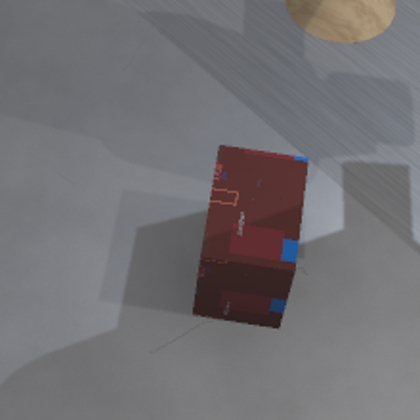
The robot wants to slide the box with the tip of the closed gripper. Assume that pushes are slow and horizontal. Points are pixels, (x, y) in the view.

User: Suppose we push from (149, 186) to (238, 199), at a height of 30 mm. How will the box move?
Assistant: It slides, and turns clockwise by about 20° (seen from above).
